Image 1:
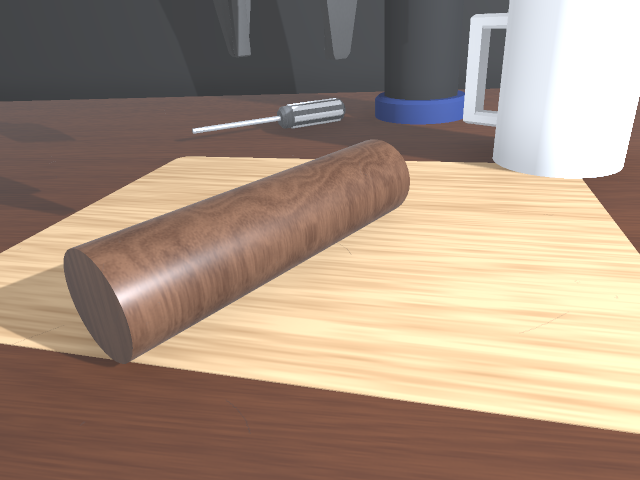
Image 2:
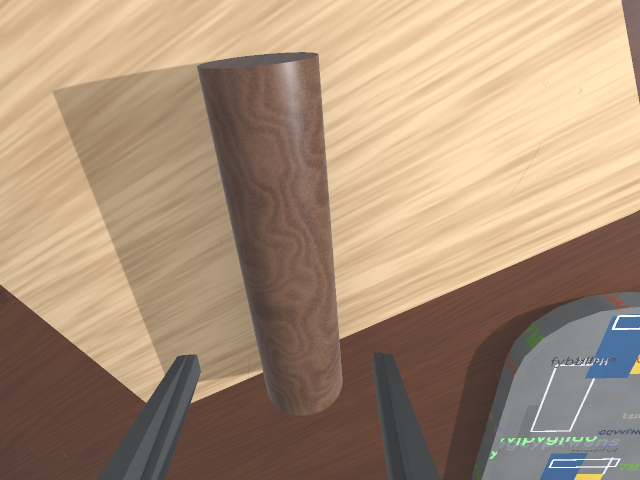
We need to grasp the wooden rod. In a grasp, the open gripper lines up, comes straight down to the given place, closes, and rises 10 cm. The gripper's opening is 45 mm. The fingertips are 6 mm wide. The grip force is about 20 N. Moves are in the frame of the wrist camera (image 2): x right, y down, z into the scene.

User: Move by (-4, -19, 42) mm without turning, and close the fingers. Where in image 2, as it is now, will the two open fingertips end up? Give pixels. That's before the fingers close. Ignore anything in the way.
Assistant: (224, 274) and (346, 272)

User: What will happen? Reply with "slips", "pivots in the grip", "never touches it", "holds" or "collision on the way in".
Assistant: slips

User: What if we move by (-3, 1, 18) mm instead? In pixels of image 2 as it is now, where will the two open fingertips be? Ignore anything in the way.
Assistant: (209, 348) and (356, 346)

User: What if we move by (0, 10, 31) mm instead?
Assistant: (227, 362) and (360, 361)

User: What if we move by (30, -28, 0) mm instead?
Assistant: (313, 253) and (486, 251)

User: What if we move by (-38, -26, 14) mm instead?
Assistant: (86, 260) and (238, 258)

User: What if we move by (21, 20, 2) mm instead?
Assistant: (279, 435) and (449, 434)

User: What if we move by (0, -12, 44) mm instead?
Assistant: (236, 294) and (356, 292)
